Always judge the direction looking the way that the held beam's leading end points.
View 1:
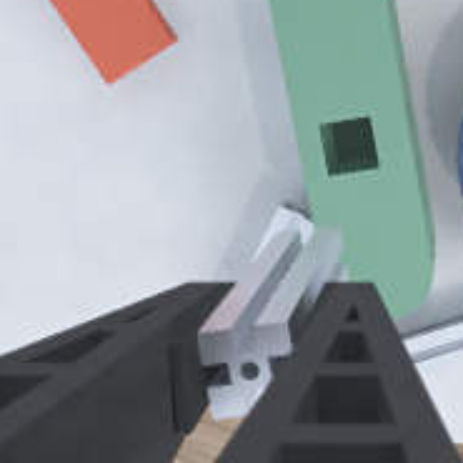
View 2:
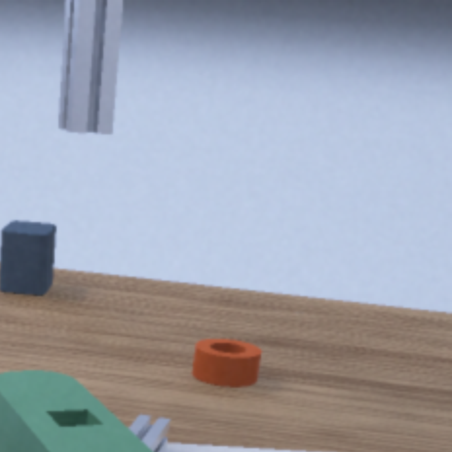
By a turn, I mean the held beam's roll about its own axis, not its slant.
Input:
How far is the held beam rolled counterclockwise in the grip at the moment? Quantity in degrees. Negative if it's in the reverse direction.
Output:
8
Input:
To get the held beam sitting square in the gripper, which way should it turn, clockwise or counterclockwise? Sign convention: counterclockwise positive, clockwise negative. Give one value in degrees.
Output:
-8
